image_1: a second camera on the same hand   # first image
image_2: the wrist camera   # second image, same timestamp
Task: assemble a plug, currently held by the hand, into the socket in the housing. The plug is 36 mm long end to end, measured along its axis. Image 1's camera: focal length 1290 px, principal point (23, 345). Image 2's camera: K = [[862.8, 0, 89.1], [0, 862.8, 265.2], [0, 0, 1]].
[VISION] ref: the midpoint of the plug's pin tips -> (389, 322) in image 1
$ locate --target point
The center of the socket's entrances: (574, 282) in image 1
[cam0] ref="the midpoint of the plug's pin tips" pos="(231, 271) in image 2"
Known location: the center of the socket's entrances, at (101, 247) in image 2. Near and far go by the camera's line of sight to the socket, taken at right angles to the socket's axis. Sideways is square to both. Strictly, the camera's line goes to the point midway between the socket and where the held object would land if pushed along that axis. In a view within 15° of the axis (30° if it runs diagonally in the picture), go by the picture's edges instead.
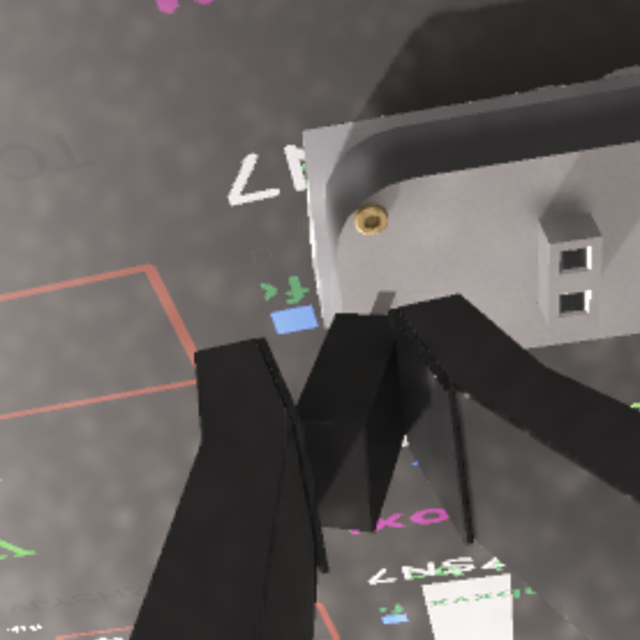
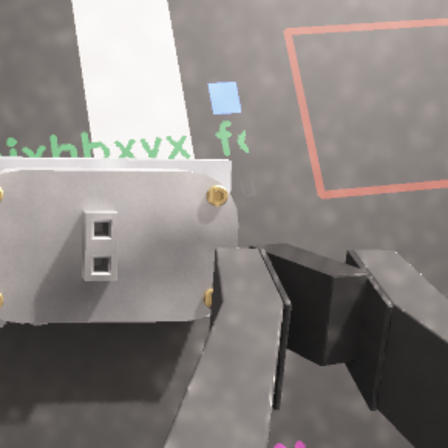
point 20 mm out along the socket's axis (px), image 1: (615, 369)
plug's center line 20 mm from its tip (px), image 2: (290, 296)
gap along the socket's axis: 8.3 mm
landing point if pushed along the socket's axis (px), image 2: (221, 265)
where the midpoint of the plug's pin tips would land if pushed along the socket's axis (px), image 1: (380, 288)
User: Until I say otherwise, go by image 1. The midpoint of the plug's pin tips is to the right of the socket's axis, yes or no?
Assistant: no
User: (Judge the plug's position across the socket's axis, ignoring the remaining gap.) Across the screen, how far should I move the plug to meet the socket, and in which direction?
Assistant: 25.7 mm to the right
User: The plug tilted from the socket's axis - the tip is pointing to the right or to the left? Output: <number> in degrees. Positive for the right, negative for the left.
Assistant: 17
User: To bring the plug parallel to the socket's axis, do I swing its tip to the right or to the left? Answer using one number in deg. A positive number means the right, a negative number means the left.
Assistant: -17
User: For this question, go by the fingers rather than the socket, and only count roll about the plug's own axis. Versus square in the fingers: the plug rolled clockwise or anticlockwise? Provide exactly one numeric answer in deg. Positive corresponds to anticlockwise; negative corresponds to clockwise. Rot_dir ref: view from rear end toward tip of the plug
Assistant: -2
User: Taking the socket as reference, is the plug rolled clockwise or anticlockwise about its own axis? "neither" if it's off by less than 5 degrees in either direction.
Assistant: neither
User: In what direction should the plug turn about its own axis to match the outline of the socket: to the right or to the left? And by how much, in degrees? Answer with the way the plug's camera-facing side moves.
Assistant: 0 degrees
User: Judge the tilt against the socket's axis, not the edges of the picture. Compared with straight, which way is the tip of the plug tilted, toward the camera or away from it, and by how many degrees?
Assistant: Away from the camera, 11°
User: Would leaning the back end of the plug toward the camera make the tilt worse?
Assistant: Yes
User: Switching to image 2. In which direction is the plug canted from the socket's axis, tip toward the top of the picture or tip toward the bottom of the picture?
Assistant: up
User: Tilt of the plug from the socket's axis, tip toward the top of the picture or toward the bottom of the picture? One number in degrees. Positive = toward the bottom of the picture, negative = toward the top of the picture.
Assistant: -6
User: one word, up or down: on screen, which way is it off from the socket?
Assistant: down
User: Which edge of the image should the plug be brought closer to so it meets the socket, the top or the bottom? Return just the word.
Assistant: top
